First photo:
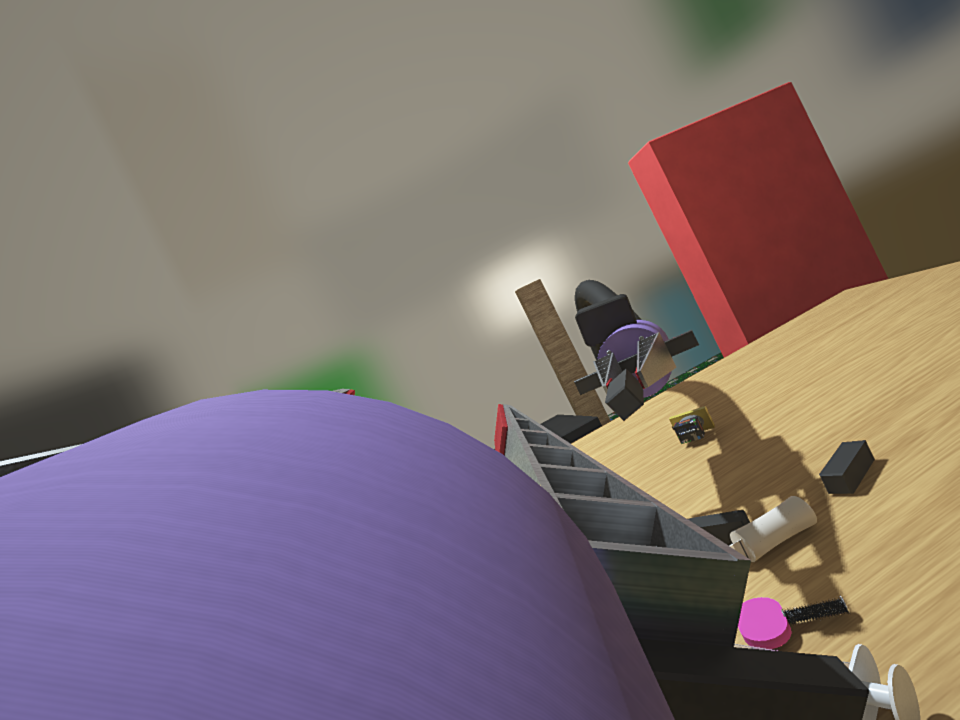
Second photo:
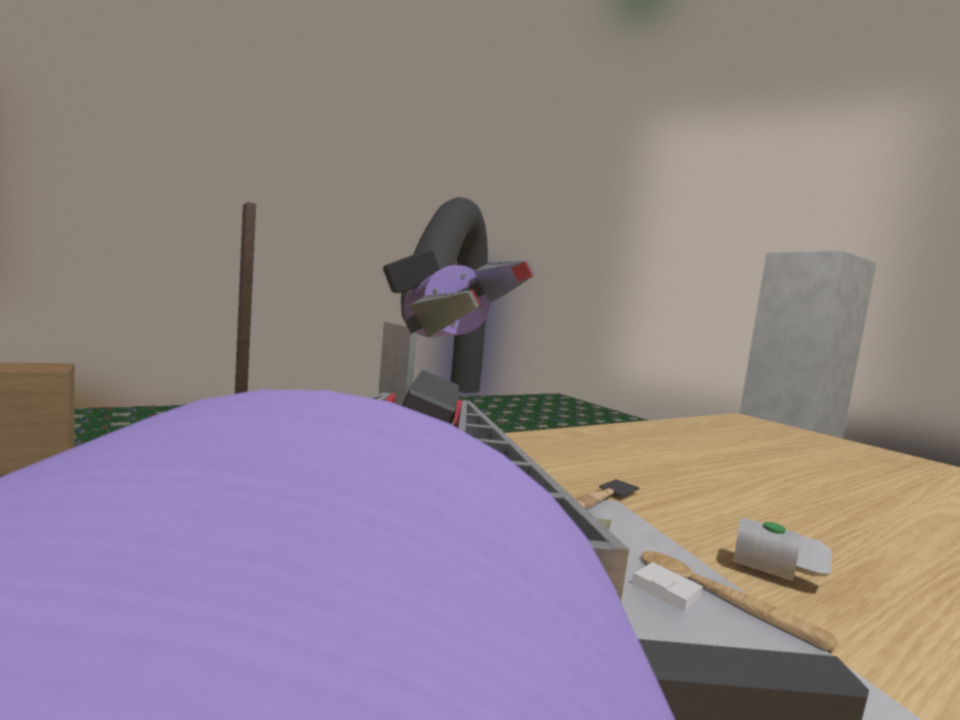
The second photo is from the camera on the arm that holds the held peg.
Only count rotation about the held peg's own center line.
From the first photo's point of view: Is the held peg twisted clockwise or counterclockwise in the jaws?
Counterclockwise
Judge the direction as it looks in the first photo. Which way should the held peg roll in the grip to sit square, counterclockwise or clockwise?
Clockwise
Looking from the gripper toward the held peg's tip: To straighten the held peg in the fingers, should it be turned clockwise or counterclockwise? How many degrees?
Counterclockwise, 18°
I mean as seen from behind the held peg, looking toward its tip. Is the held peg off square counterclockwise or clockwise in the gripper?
Clockwise
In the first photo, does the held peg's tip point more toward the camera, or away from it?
Toward
